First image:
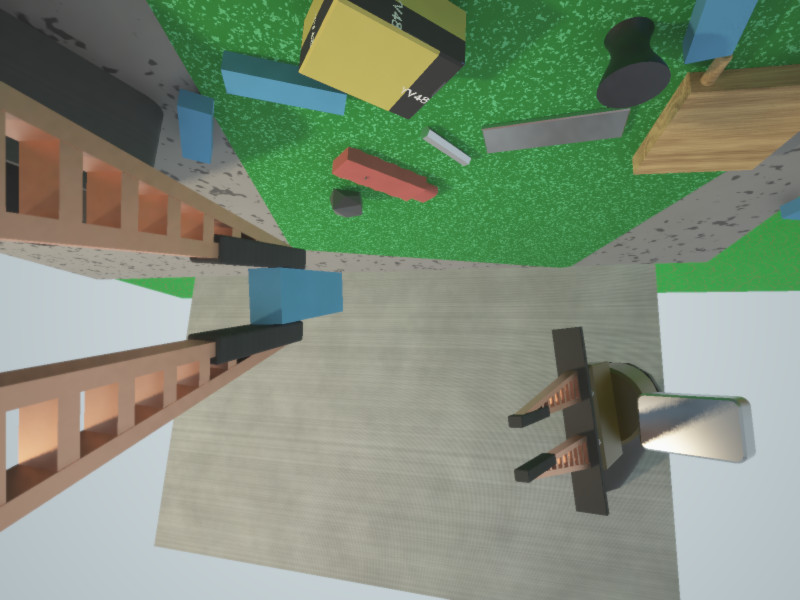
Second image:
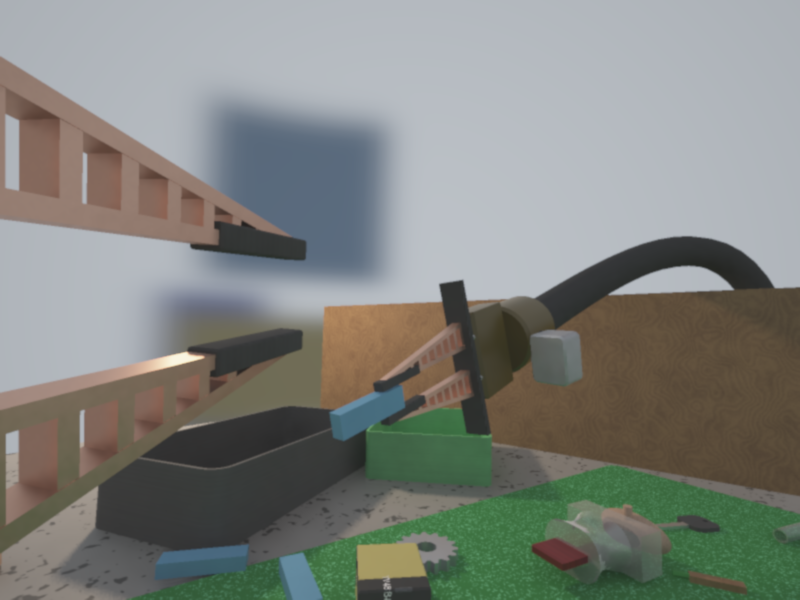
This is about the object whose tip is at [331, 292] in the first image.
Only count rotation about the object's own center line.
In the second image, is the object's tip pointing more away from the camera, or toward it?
Toward
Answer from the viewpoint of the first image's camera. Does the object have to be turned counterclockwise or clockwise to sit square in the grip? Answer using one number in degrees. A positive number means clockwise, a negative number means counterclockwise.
+5
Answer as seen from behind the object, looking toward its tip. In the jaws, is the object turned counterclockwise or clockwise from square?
Counterclockwise
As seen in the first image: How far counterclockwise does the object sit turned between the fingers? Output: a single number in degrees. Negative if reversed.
+5
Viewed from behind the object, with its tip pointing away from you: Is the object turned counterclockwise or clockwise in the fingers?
Counterclockwise
